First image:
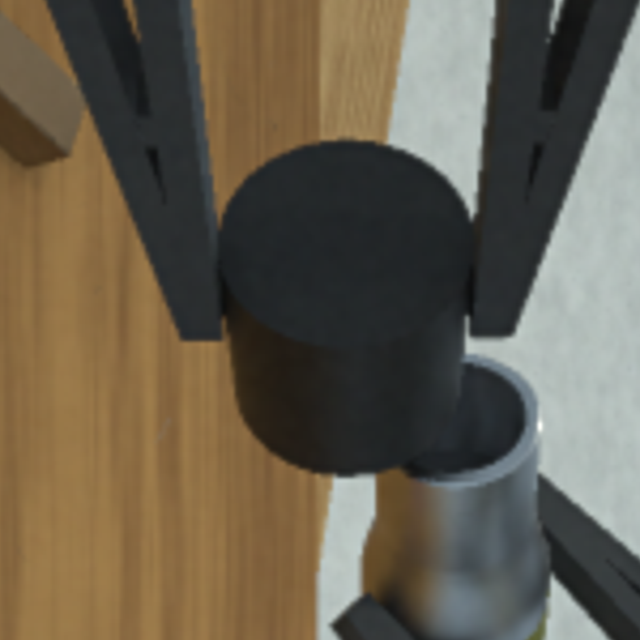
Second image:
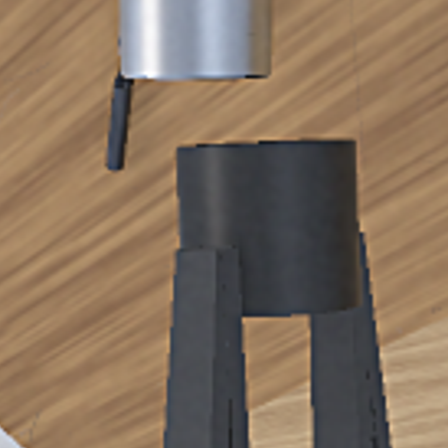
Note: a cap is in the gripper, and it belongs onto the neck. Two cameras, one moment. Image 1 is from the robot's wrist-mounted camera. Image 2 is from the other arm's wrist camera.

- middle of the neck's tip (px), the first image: [456, 416]
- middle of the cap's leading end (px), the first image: [347, 381]
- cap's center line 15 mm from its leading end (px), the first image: [346, 288]
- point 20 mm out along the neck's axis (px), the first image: [457, 284]
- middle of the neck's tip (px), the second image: [196, 77]
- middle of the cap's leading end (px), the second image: [265, 142]
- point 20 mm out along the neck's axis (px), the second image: [196, 234]
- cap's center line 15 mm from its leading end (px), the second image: [269, 255]
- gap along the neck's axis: 9 mm
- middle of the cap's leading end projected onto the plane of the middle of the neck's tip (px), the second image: [265, 75]
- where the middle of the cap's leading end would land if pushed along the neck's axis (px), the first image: [351, 435]
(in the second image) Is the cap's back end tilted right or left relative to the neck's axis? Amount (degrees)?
3° right
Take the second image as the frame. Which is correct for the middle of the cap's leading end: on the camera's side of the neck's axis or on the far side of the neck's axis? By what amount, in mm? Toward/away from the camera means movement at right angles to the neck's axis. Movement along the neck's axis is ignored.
8 mm to the far side
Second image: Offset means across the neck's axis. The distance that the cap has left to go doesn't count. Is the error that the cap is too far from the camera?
Yes
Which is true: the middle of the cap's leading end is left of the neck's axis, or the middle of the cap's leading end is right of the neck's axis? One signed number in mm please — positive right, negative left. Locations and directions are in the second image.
9
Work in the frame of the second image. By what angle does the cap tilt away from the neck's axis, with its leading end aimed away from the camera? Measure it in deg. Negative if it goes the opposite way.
6
